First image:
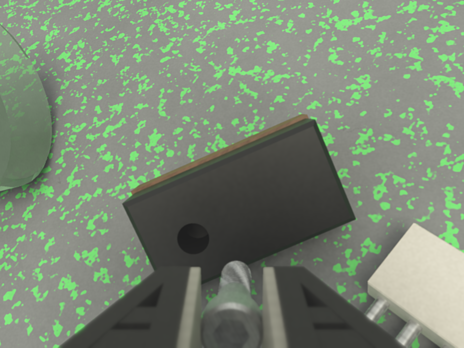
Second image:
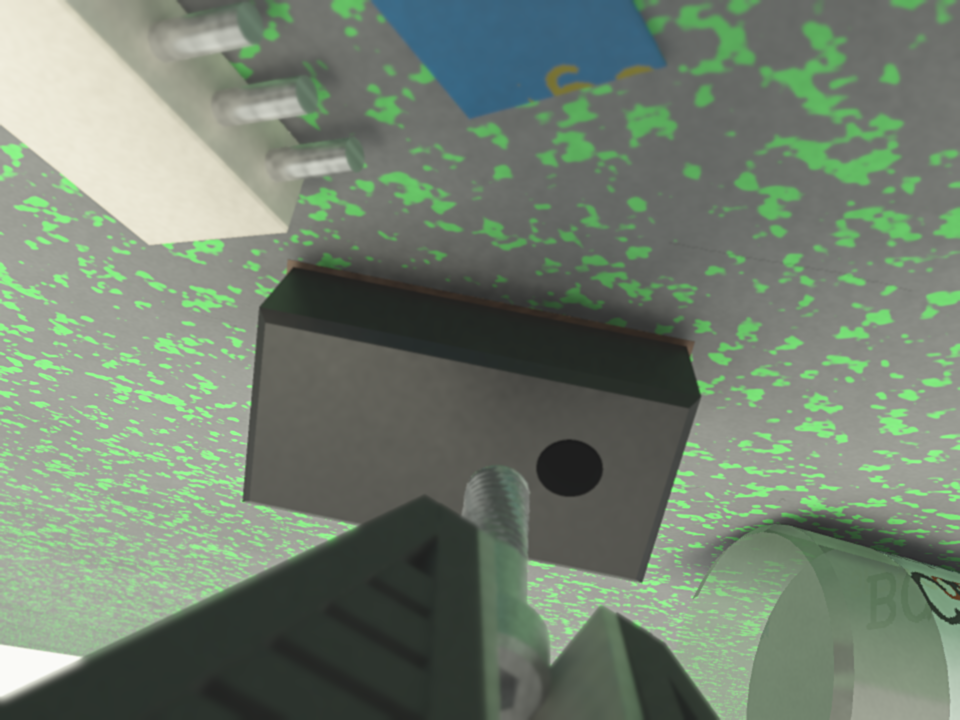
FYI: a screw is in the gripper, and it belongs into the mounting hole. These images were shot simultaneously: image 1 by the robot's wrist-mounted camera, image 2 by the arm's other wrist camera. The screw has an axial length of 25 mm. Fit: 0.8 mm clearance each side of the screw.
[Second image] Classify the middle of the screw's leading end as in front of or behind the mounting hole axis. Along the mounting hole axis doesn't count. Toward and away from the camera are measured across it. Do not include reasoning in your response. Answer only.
in front

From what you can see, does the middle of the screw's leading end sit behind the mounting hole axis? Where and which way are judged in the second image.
no

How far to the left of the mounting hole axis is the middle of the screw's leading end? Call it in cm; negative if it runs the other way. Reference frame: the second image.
+0.72
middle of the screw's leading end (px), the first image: [236, 274]
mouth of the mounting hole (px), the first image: [193, 238]
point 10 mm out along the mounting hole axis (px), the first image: [189, 251]
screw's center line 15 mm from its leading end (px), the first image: [233, 306]
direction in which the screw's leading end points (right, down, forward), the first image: [0.04, -0.13, 0.99]
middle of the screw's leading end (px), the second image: [497, 490]
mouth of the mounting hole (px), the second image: [569, 468]
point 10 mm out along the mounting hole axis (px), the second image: [569, 518]
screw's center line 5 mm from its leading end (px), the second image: [495, 522]
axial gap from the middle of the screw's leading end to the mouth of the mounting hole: 1.73 cm
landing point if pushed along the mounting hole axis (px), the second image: [508, 406]
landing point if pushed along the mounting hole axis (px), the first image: [235, 248]
